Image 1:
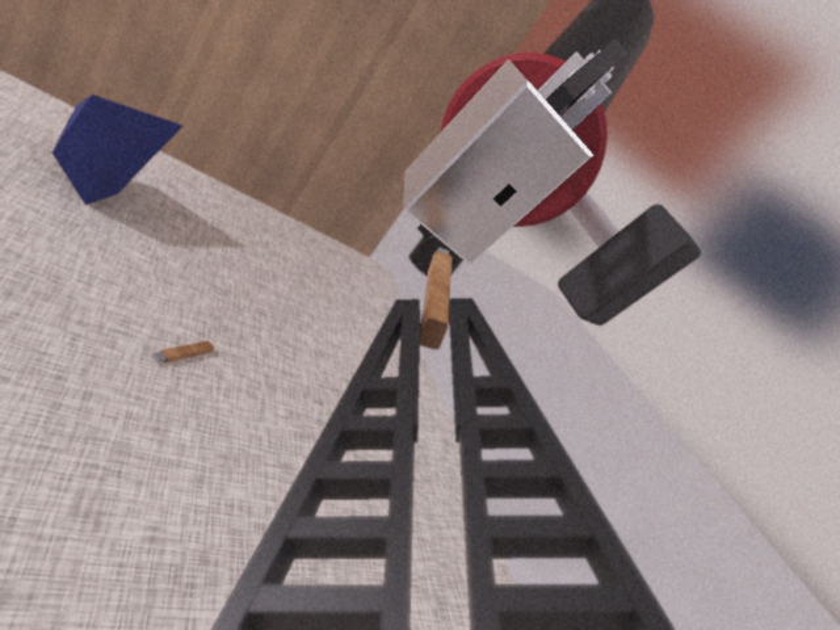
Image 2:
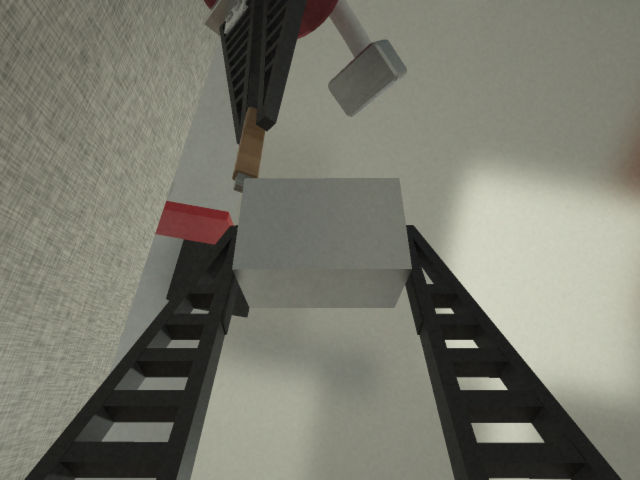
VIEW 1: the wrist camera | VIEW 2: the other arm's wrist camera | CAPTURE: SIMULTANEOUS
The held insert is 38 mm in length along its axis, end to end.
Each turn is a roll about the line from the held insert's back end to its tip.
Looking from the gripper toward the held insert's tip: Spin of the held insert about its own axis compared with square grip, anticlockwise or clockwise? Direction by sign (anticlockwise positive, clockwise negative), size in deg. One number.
-18
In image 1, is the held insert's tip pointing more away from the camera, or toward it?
away
